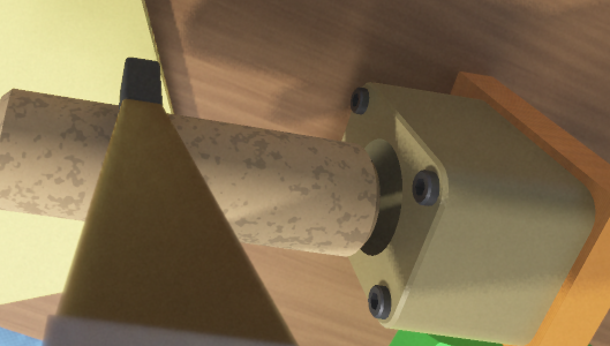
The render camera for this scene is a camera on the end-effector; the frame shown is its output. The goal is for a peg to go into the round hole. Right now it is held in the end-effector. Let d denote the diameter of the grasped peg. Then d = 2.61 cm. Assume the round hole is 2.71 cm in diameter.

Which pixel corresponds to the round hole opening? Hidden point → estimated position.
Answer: (373, 196)

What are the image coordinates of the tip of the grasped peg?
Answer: (354, 199)

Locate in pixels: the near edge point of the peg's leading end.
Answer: (379, 203)

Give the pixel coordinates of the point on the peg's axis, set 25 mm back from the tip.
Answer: (252, 184)

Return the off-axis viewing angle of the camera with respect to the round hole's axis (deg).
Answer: 65

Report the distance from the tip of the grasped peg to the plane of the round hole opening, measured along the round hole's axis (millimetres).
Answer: 5

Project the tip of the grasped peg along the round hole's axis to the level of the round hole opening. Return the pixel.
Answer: (373, 202)

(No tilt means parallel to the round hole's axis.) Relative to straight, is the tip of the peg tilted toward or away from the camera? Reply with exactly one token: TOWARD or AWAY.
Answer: AWAY

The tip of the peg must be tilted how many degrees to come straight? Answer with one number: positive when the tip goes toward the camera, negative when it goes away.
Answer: +4°

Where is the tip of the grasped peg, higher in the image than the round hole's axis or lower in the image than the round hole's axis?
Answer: Lower

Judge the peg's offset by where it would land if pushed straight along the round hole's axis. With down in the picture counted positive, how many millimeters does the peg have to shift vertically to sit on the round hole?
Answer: -1 mm

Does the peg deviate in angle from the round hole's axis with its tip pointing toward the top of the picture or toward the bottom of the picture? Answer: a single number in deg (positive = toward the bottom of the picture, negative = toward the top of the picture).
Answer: 0

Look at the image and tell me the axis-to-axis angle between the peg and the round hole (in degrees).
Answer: 4
